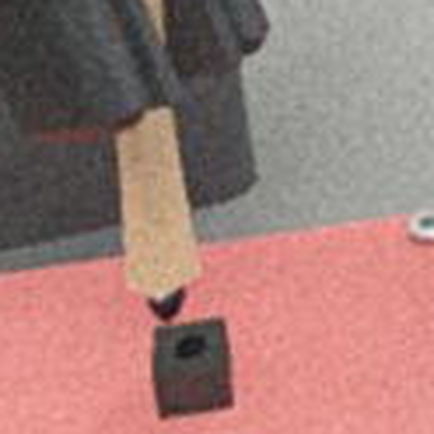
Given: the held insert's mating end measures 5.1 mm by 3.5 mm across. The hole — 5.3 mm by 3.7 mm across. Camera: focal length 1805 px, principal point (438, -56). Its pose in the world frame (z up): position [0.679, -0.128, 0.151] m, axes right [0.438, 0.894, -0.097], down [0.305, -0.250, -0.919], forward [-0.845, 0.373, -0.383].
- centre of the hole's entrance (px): (188, 346)
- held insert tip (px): (168, 316)
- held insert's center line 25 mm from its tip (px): (144, 122)
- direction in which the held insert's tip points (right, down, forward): [0.06, 0.94, 0.34]
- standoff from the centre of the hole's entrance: 3.5 mm
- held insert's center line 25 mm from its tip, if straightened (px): (134, 128)
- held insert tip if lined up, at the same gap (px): (184, 320)
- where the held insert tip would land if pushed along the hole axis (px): (173, 342)
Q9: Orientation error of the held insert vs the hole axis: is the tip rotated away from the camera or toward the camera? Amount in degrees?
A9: toward, 2°
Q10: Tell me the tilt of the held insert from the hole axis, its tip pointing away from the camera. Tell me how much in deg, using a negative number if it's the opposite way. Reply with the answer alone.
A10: -2
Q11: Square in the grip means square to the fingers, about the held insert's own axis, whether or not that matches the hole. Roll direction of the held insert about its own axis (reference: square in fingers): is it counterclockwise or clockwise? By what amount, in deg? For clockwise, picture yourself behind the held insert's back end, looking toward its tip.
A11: Unclear from this view: somewhere between 6° clockwise and 27° counterclockwise. A closer look or another angle would help.
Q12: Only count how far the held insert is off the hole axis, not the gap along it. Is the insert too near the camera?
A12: No
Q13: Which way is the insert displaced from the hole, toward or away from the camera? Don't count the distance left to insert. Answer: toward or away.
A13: away
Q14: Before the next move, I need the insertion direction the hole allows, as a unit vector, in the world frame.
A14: [0.00, 0.00, -1.00]
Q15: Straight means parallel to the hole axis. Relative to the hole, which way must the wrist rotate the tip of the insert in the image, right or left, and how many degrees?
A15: Right, 3 degrees
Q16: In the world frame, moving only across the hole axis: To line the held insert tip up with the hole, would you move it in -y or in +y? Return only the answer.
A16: +y
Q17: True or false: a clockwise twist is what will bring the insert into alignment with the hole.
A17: False
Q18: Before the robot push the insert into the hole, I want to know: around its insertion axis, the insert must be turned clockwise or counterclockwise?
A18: Counterclockwise
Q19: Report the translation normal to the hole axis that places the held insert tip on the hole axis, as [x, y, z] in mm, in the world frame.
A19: [1.8, 1.3, 0.0]
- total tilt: 4°
